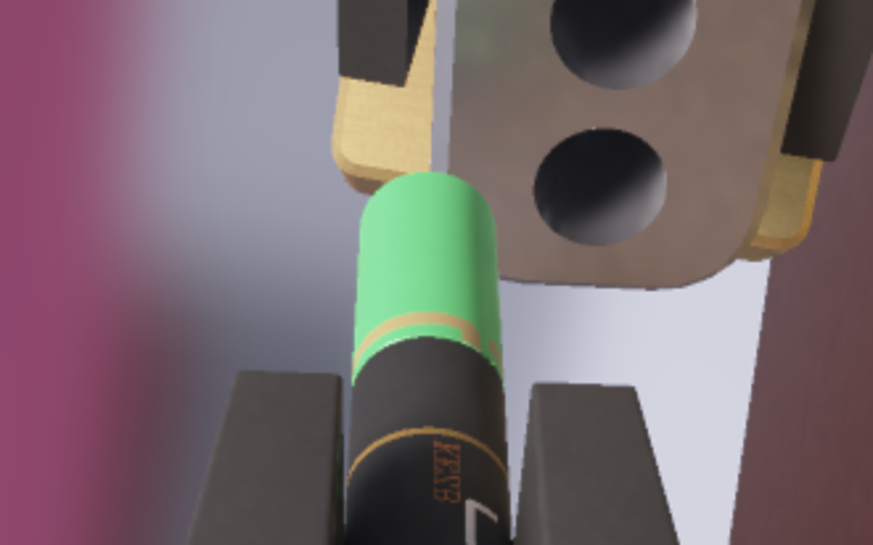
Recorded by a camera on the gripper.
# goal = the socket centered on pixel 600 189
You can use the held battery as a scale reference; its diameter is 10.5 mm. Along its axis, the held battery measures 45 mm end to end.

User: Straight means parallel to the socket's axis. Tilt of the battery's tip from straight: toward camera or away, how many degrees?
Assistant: Away, 2.0°
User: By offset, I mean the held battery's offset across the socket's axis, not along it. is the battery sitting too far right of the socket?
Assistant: no
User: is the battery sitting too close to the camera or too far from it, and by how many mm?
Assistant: too close to the camera, 4 mm
